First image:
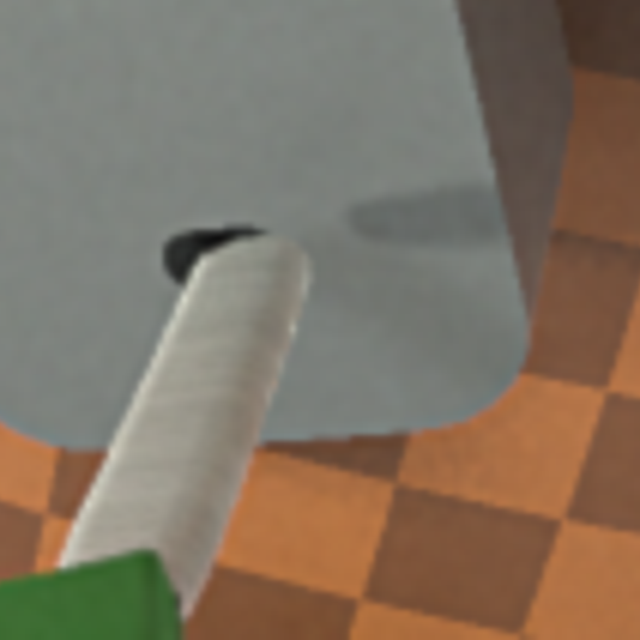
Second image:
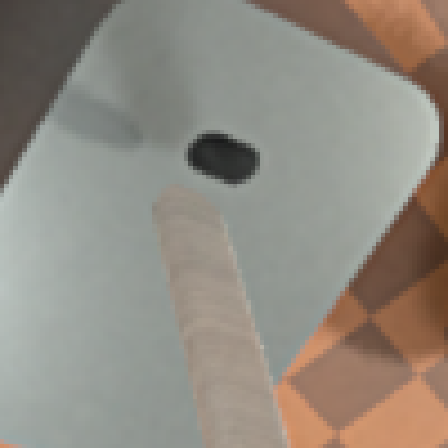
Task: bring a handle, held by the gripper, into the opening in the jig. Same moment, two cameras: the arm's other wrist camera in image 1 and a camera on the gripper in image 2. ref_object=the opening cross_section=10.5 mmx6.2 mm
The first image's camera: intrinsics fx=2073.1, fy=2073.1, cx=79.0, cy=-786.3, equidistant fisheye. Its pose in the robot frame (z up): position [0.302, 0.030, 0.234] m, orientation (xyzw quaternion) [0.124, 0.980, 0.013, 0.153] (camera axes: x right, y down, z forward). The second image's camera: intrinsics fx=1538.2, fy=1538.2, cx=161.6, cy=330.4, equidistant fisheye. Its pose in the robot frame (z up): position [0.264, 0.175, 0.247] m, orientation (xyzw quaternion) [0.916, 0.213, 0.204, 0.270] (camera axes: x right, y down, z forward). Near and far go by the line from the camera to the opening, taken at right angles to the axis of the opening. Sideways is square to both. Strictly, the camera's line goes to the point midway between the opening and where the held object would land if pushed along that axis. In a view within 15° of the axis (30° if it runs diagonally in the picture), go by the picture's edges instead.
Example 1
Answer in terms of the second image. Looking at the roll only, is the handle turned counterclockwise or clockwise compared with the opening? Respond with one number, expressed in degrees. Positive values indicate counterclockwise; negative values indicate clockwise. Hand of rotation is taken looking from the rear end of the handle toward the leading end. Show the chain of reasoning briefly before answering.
Across its leading end, its midline runs from [163, 190] to [202, 205]
Matched to the opening, that would run from [163, 189] to [201, 206]
So it's rolled about 2° counterclockwise
=> 2
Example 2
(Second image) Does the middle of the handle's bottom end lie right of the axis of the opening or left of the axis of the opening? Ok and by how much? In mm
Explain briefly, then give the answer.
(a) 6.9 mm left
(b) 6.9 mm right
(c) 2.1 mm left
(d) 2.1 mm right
Leading end at [182, 198], opening at [223, 158]
Gap along the axis ≈ 7.0 mm
Pushed straight in, it lands at [167, 169]
Its miss has a component of 54.1 px left
Scale that way ≈ 7.87 px/mm
Offset = 54.1 / 7.87 = 6.9 mm
=> a
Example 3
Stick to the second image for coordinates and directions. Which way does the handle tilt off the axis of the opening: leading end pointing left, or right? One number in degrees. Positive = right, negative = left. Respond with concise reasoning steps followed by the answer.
Leading end at [182, 198]
30 mm back along its center line: [223, 354]
If it were straight, that would be at [257, 341]
The difference has a component of 35.7 px left
At about 9.28 px/mm, that's 35.7 / 9.28 = 3.8 mm
Its rear end leans asin(3.8 / 30) = 7° that way, so its leading end points right
=> 7
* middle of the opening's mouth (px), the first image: [222, 258]
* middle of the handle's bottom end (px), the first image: [261, 253]
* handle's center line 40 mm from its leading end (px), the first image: [157, 512]
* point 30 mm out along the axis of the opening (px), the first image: [121, 465]
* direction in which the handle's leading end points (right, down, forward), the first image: [0.24, 0.05, 0.97]
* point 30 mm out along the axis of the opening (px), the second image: [301, 290]
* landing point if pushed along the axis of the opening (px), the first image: [280, 210]
